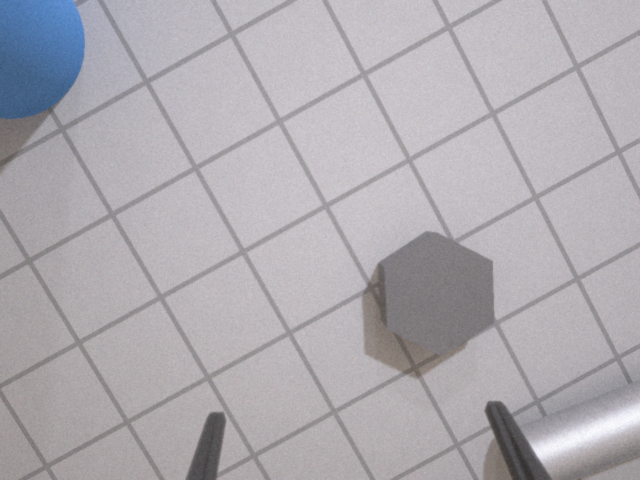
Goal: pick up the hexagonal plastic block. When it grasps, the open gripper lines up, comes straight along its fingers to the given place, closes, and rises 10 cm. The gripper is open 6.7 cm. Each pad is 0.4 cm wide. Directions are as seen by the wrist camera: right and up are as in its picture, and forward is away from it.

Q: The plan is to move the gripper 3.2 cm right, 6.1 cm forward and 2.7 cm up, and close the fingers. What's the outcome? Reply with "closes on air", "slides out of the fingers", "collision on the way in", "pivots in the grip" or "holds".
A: closes on air

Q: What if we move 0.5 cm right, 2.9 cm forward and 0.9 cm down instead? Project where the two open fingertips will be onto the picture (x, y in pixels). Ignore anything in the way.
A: [261, 404] and [464, 396]

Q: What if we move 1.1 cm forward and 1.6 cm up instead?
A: [234, 342] and [469, 334]

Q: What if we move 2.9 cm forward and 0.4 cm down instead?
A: [245, 390] and [450, 382]

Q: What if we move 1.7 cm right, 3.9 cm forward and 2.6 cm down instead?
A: [299, 443] and [488, 435]

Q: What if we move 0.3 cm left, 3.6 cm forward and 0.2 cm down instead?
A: [240, 375] and [434, 368]

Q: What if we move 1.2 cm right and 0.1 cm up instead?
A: [271, 410] and [531, 400]

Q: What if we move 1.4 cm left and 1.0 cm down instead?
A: [169, 455] and [430, 444]

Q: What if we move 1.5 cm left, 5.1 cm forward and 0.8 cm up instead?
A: [217, 337] and [393, 331]
